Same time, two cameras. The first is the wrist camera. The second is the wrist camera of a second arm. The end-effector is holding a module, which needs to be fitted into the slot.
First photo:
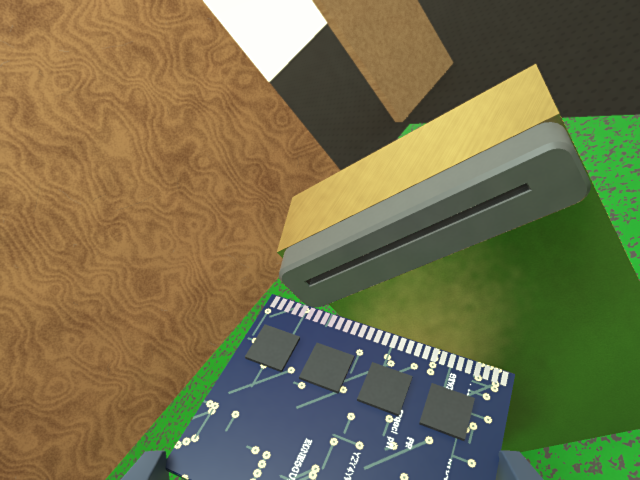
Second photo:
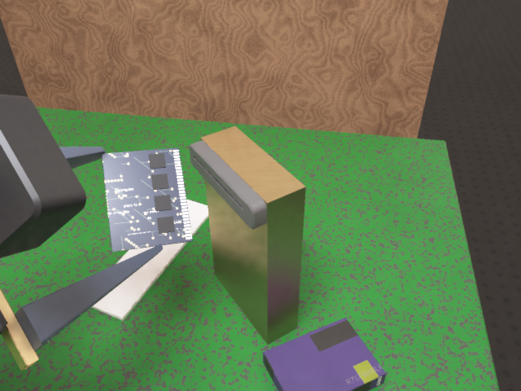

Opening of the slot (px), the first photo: (405, 241)
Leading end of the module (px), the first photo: (385, 332)
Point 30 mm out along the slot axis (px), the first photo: (404, 337)
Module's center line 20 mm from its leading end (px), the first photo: (355, 403)
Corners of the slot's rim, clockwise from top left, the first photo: (307, 280), (523, 185), (527, 191), (311, 285)
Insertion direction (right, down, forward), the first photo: [0.11, -0.66, 0.75]
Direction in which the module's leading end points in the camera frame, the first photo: [0.39, -0.66, 0.65]
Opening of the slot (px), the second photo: (216, 180)
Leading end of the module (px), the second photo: (185, 193)
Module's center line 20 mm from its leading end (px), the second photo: (153, 196)
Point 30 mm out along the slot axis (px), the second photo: (171, 197)
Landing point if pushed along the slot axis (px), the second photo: (208, 184)
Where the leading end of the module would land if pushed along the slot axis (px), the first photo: (387, 284)

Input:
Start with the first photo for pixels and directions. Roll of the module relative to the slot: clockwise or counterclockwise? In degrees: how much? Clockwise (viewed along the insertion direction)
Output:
36° clockwise

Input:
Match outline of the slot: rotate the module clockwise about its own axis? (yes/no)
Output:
No

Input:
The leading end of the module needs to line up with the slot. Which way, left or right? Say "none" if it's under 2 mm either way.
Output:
Right

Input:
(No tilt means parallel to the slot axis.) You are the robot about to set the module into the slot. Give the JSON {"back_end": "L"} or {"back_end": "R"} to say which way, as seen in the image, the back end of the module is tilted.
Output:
{"back_end": "L"}

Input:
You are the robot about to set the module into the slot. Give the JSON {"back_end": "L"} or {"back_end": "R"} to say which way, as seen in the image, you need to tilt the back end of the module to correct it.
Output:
{"back_end": "R"}

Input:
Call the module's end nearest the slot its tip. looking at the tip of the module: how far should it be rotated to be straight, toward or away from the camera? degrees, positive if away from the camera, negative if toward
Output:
+3°

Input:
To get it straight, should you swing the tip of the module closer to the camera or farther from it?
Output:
farther

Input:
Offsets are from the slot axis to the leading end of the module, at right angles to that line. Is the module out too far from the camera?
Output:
Yes
